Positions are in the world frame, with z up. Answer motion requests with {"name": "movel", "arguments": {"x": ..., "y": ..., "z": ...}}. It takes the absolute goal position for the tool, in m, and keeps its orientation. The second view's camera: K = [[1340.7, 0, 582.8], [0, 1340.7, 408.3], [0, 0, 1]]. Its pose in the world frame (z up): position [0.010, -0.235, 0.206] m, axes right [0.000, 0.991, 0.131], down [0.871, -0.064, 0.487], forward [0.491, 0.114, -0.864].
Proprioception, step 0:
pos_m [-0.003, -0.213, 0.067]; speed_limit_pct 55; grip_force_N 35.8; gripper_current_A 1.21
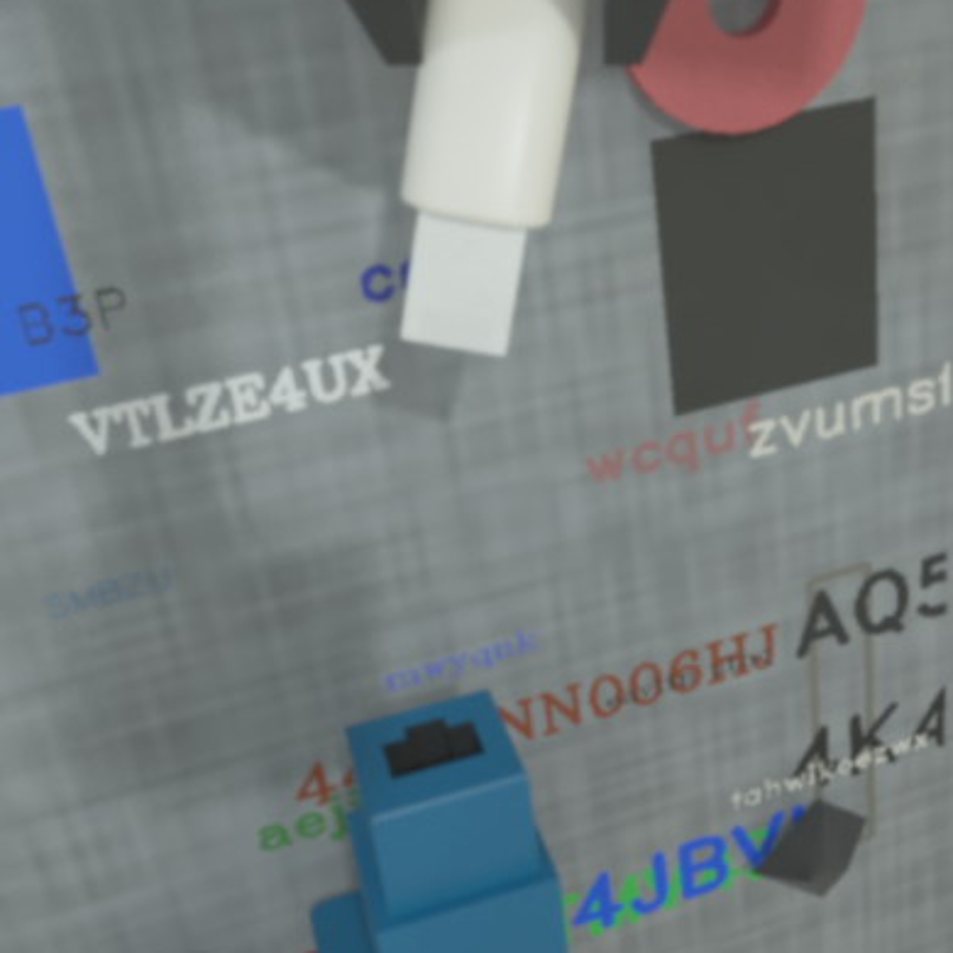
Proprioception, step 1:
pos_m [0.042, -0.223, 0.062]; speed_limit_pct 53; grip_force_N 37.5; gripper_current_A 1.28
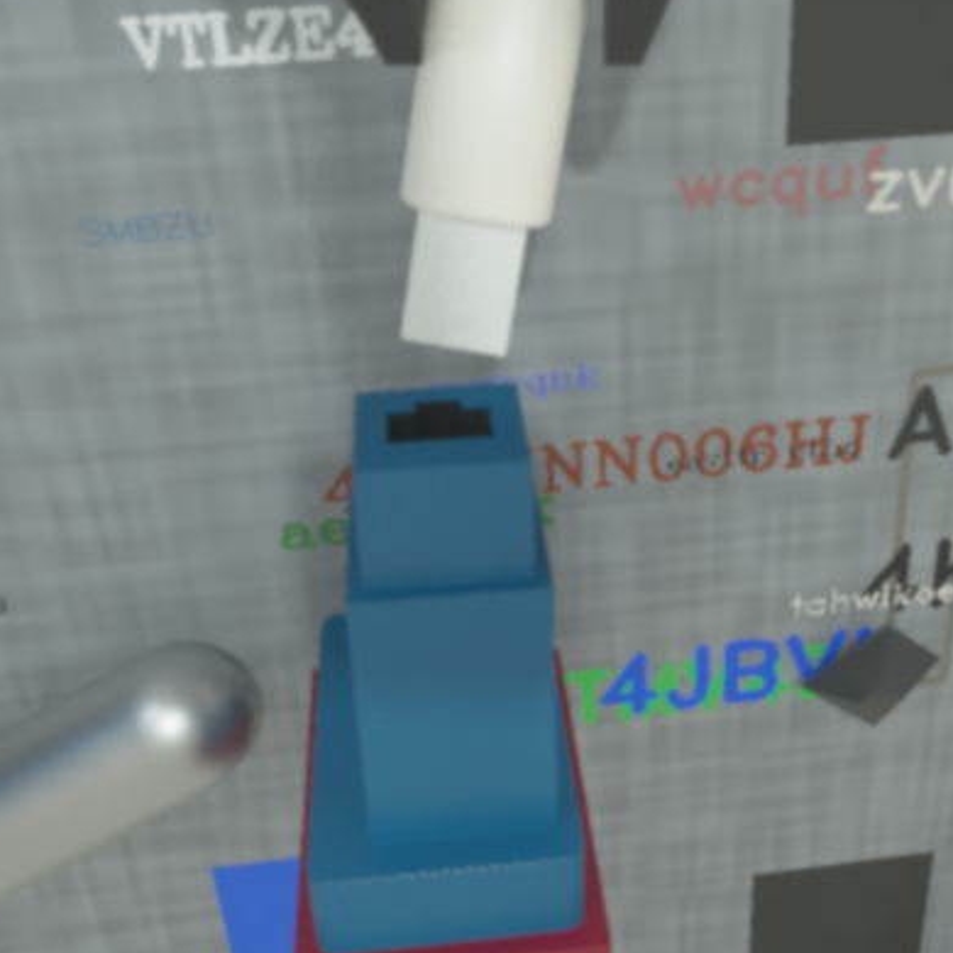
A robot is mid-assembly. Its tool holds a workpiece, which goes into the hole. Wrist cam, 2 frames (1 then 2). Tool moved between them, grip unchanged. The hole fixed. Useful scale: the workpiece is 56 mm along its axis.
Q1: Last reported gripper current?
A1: 1.28 A
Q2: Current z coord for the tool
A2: 0.062
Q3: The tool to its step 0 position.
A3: {"name": "movel", "arguments": {"x": -0.003, "y": -0.213, "z": 0.067}}
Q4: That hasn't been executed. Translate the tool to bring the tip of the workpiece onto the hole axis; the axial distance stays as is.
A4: {"name": "movel", "arguments": {"x": 0.042, "y": -0.225, "z": 0.062}}
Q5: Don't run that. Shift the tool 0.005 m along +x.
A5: {"name": "movel", "arguments": {"x": 0.047, "y": -0.223, "z": 0.062}}
